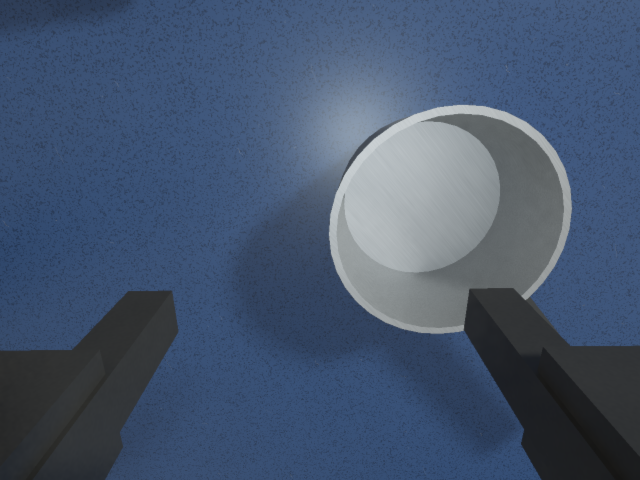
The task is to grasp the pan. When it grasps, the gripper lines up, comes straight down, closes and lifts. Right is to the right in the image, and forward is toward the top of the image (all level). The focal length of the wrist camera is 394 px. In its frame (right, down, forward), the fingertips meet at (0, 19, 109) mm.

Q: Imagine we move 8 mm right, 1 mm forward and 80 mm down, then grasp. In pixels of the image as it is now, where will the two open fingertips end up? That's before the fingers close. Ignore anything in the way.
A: (252, 218) and (424, 217)

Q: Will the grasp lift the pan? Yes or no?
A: No

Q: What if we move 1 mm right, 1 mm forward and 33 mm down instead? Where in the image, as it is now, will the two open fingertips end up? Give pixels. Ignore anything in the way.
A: (210, 259) and (435, 258)

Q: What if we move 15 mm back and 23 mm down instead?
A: (204, 311) and (436, 309)

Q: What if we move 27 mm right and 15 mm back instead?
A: (274, 353) and (550, 351)

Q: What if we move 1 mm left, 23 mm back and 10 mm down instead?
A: (194, 356) and (443, 354)
